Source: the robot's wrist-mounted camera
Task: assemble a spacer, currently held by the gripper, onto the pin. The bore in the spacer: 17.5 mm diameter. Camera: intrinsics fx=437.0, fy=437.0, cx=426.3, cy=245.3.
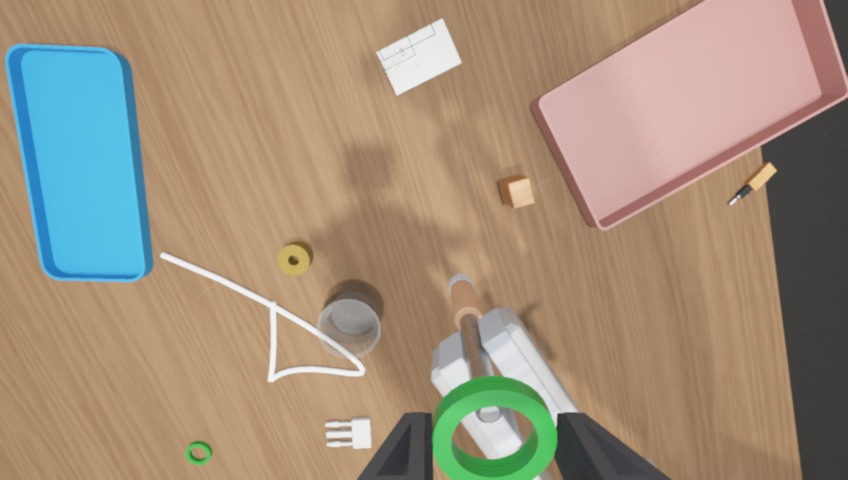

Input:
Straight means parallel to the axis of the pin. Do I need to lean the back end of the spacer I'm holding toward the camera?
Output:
Yes.

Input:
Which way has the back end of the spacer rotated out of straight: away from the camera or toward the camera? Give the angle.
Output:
Away from the camera, 3°

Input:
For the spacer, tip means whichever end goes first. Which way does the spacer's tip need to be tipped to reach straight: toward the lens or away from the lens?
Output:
Away from the lens, by 3°.

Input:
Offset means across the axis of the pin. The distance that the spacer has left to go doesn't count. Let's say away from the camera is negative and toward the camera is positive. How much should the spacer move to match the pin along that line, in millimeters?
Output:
-5.7 mm
